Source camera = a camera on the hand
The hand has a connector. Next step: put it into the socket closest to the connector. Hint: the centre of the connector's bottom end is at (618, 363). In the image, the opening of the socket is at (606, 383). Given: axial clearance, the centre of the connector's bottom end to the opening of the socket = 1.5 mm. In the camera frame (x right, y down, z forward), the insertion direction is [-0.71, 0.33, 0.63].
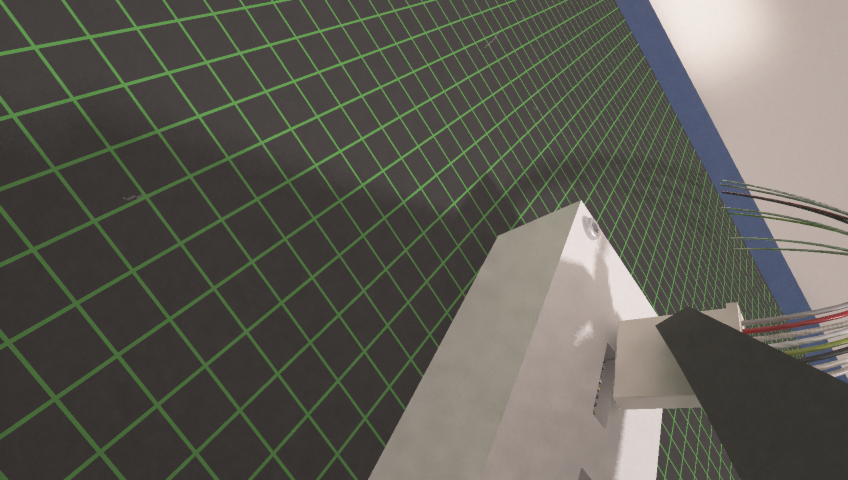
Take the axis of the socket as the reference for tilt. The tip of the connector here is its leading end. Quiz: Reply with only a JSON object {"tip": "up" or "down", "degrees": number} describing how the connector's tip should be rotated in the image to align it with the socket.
{"tip": "down", "degrees": 7}
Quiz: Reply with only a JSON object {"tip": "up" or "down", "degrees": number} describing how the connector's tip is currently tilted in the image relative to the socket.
{"tip": "up", "degrees": 7}
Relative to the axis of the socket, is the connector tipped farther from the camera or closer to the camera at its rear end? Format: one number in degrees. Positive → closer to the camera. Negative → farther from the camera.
-7
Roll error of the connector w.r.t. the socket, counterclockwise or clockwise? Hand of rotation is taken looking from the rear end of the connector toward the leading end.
counterclockwise
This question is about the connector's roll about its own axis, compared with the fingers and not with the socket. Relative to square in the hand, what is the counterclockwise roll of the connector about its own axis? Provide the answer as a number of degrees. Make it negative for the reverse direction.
11
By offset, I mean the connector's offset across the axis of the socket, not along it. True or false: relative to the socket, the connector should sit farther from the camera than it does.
False
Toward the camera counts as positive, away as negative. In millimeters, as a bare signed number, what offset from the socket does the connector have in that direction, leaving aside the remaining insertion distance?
-5
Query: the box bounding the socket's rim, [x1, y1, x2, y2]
[592, 342, 618, 430]
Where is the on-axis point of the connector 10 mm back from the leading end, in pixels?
(669, 359)
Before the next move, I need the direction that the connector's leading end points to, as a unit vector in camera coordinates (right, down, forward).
[-0.80, 0.20, 0.57]
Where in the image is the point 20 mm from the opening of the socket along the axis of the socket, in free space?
(709, 364)
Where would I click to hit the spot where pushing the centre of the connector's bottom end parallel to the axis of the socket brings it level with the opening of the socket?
(611, 364)
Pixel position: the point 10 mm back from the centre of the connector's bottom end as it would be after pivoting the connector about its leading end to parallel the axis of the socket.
(666, 353)
